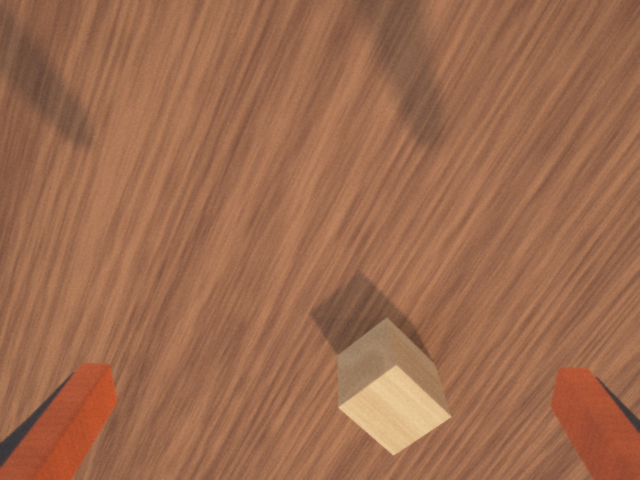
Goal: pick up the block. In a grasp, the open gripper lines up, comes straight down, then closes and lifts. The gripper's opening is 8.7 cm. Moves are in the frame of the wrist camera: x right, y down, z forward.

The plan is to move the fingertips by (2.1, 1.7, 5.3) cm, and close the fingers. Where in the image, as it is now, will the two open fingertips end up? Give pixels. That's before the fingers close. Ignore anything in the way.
(253, 388) and (538, 391)

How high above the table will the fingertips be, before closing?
1.5 cm

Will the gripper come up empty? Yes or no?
No
